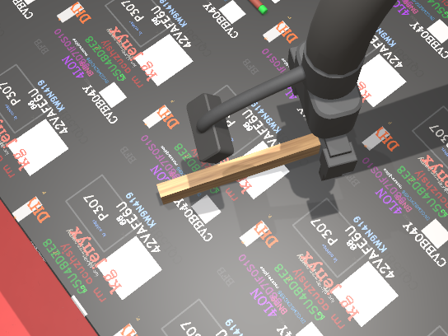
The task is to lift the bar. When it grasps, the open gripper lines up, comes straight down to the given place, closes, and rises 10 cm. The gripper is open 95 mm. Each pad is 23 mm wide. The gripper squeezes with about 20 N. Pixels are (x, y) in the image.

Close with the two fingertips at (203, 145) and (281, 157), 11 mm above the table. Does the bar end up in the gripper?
No.
